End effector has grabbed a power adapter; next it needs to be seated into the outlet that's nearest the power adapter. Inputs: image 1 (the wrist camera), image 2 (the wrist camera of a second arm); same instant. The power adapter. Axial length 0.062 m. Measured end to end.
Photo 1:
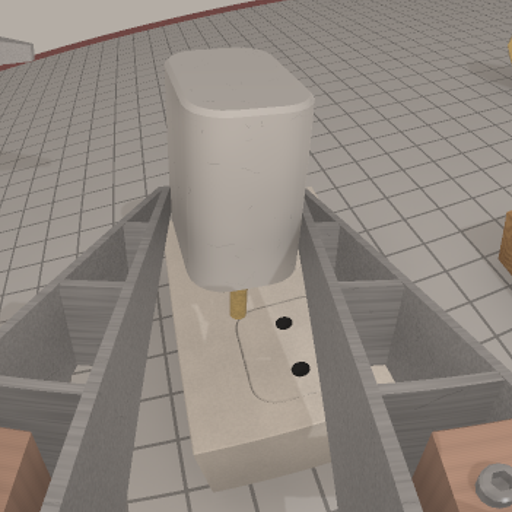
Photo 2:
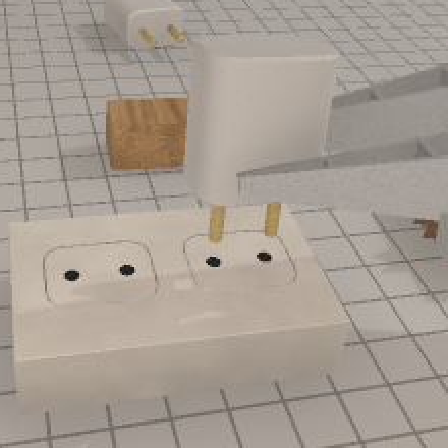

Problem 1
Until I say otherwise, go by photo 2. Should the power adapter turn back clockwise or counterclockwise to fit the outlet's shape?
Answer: clockwise
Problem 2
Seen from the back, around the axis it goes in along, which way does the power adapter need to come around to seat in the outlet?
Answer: Clockwise
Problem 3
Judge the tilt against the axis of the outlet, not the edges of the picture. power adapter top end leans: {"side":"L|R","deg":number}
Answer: {"side":"L","deg":2}
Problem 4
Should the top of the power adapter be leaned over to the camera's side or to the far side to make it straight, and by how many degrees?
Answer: To the camera's side, 11 degrees.
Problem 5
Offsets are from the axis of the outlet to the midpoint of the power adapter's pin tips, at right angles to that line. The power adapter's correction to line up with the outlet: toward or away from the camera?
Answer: Away
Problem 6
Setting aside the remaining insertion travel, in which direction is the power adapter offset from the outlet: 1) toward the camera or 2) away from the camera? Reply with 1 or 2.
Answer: 1
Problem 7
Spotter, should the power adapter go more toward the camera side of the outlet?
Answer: No
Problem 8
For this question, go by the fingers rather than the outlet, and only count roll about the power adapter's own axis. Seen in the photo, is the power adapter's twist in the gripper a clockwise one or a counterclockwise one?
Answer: It's a counterclockwise twist.
